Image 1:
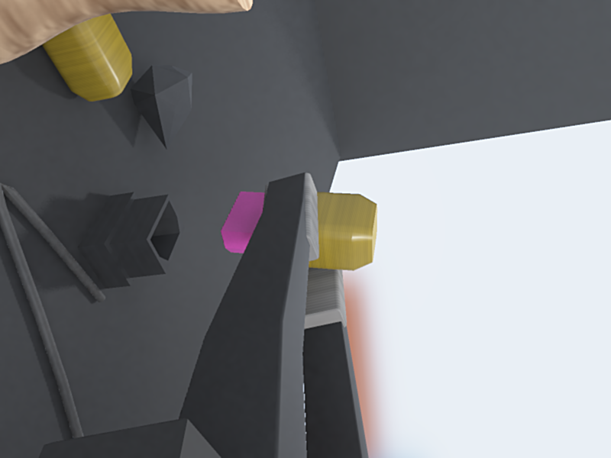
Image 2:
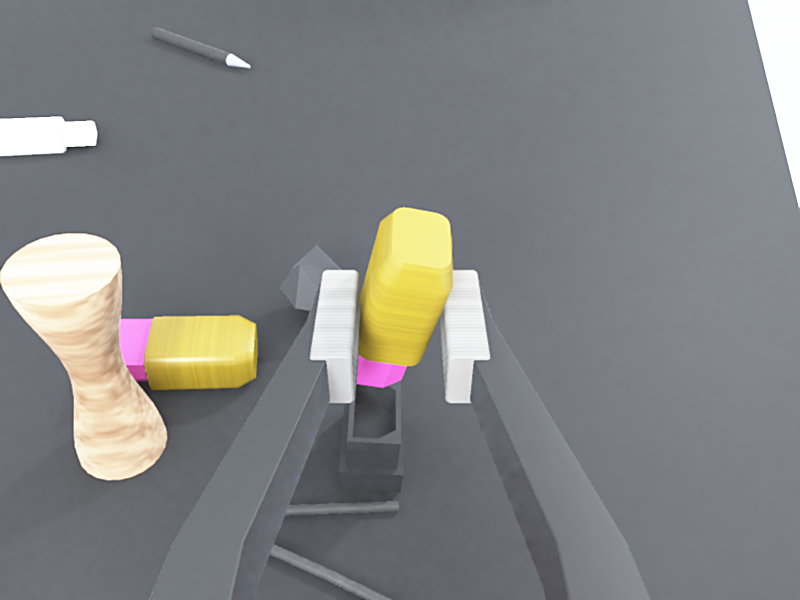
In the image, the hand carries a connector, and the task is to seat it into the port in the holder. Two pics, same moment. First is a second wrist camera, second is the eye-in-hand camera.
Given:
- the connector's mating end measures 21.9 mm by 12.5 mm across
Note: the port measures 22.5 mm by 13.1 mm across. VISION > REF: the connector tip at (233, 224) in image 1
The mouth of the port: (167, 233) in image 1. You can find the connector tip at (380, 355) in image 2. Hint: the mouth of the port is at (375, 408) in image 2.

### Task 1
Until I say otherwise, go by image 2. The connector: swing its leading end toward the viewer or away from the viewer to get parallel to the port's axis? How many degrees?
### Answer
toward, 6.8°

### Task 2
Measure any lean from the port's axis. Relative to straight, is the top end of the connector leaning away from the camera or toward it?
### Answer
It leans 6.8 degrees toward the camera.

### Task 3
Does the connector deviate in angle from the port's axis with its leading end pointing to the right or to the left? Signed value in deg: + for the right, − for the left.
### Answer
-8.0

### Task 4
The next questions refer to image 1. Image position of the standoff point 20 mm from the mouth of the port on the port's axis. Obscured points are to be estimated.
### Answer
(219, 226)

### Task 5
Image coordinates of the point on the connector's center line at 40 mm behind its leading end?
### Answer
(347, 231)

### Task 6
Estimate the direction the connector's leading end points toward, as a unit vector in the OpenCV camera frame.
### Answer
[-0.98, -0.06, 0.21]

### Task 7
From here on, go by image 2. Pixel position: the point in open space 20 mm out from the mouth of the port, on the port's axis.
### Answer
(379, 367)

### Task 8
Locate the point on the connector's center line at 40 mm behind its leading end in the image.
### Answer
(412, 263)

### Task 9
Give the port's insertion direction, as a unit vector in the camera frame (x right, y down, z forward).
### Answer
[-0.09, 0.73, 0.68]

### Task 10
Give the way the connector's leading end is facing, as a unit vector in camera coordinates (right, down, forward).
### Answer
[-0.22, 0.62, 0.75]

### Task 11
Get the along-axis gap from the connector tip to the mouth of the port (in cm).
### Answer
2.55 cm

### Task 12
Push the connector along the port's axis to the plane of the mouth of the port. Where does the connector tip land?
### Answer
(375, 409)

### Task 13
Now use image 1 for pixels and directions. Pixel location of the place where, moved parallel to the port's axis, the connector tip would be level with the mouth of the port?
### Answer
(167, 233)
